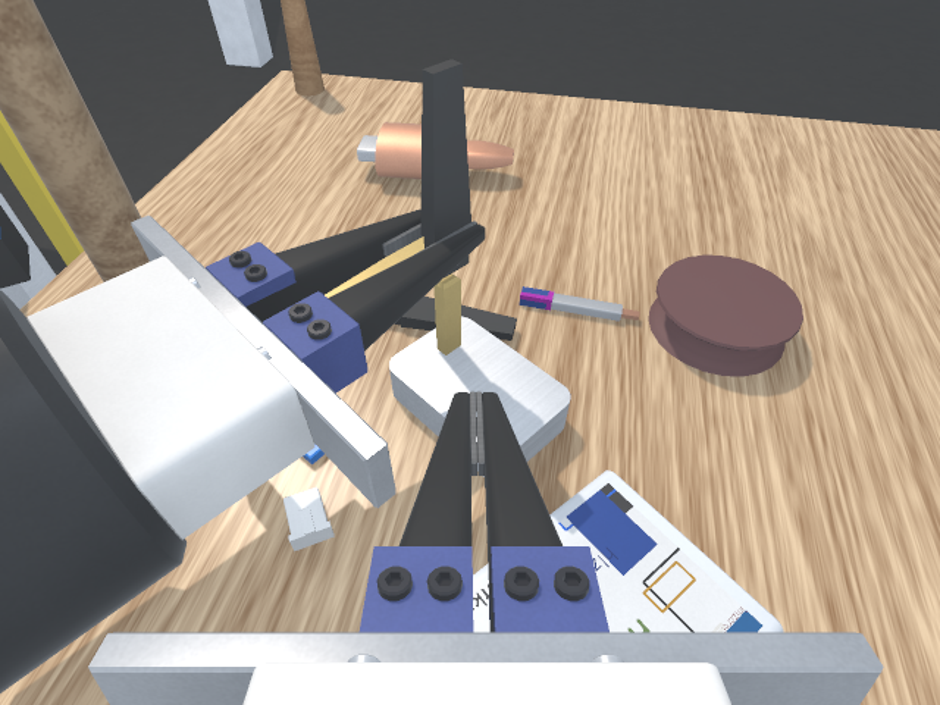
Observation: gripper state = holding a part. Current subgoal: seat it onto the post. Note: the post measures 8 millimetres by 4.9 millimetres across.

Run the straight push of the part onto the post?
Yes. It's lined up and straight, so guide it straight on.
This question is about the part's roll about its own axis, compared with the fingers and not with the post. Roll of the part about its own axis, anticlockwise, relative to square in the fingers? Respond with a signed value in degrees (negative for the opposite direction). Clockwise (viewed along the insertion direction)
0
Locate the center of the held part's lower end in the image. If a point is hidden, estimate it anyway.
(447, 265)
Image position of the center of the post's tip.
(447, 278)
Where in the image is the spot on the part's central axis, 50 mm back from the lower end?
(443, 113)
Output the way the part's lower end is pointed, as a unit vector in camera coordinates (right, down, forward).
[0.00, 0.68, 0.74]
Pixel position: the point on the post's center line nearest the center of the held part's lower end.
(446, 265)
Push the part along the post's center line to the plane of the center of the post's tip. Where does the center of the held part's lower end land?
(447, 278)
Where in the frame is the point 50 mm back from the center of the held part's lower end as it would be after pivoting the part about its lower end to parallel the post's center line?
(443, 114)
